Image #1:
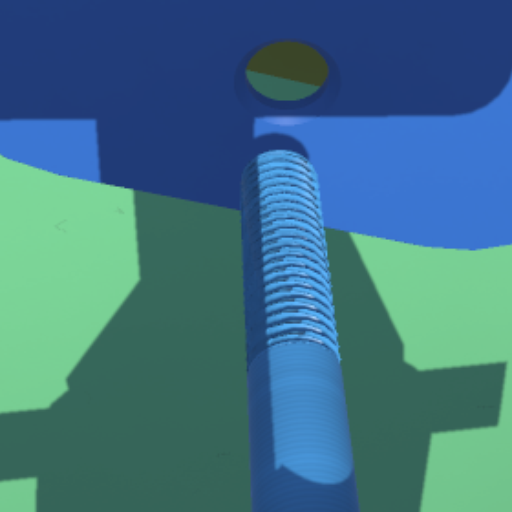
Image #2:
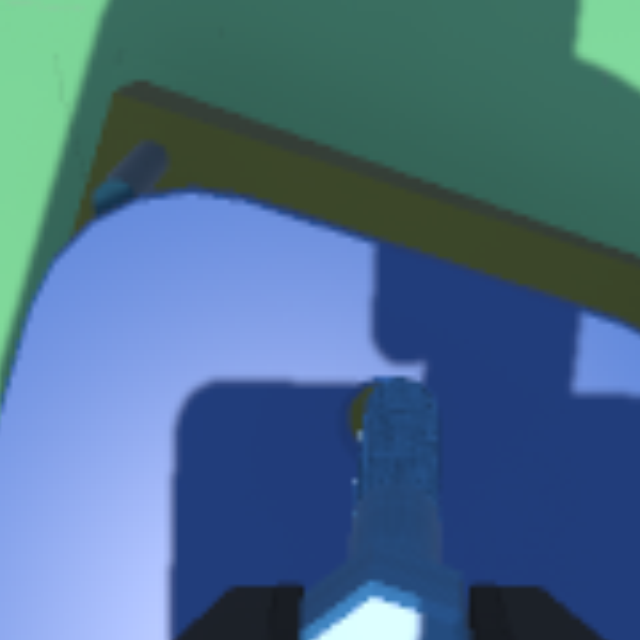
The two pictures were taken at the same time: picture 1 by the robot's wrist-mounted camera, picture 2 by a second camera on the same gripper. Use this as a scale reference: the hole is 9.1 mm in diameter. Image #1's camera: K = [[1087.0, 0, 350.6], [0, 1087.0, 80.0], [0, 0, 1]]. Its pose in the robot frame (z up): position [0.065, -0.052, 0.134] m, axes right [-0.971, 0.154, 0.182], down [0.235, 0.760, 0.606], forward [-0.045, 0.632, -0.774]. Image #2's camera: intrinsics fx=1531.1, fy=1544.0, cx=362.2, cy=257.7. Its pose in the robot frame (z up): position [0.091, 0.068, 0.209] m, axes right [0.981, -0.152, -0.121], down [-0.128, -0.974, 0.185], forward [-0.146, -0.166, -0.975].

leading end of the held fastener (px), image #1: (278, 179)
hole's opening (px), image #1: (287, 83)
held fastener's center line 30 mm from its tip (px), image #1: (297, 411)
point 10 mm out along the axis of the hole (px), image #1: (288, 141)
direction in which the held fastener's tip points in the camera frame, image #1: [-0.11, -0.54, 0.84]
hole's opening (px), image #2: (388, 423)
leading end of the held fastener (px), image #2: (401, 410)
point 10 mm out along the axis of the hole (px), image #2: (389, 455)
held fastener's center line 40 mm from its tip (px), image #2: (391, 596)
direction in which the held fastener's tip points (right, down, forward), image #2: [0.04, -0.28, 0.96]
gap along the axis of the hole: 10 mm
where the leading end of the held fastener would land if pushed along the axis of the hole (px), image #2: (399, 382)
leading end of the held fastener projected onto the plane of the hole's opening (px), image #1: (277, 119)
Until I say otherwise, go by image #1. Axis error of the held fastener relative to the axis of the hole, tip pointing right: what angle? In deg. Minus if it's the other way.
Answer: -2
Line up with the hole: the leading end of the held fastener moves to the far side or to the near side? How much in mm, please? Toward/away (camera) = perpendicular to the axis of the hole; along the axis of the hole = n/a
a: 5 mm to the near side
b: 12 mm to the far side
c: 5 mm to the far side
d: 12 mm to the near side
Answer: a
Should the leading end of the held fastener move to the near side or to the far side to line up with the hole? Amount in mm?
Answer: near side, 5 mm
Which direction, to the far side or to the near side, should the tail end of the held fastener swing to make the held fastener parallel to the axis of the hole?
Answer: far side
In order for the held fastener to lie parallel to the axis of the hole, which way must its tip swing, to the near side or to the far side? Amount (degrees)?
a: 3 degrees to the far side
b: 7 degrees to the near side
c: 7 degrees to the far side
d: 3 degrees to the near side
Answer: d
